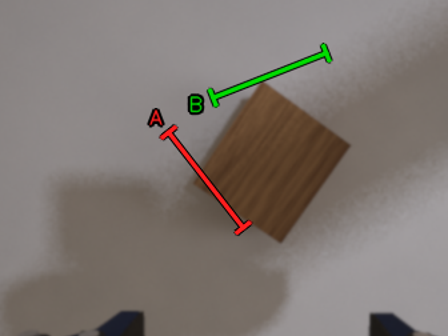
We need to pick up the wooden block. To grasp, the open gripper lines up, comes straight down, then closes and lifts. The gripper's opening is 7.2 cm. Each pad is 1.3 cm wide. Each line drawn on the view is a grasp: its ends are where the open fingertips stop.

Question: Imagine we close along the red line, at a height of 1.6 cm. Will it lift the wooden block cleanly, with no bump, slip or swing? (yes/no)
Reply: no
